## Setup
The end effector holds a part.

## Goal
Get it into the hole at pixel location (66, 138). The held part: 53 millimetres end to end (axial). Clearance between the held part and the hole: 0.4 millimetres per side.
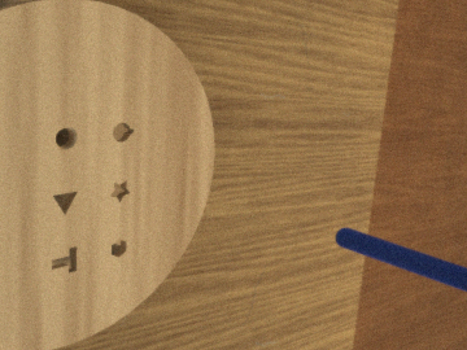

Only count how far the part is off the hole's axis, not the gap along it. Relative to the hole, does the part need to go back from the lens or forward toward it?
Forward toward the lens, 4.3 mm.
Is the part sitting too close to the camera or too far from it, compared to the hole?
Too far
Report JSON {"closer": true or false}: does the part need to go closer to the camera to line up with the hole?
{"closer": true}
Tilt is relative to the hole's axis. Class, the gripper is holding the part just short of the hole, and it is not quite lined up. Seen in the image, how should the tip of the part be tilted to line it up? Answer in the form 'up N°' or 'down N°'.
down 3°
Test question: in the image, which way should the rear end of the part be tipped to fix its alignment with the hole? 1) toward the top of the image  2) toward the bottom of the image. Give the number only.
1
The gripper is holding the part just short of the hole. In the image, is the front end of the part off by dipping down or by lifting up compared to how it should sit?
up
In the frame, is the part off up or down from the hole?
down
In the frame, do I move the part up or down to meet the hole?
up
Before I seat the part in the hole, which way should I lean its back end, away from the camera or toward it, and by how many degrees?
Away from the camera, by 2 degrees.
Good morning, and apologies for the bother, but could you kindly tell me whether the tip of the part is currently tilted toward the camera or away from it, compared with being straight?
Away
